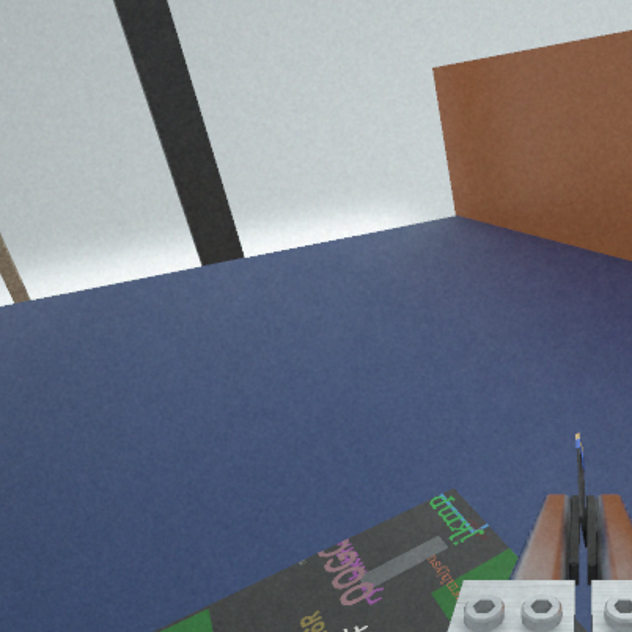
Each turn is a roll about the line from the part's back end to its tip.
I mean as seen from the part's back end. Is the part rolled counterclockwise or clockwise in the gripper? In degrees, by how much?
Counterclockwise, 10°

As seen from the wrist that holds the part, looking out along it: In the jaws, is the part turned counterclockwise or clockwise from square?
Counterclockwise
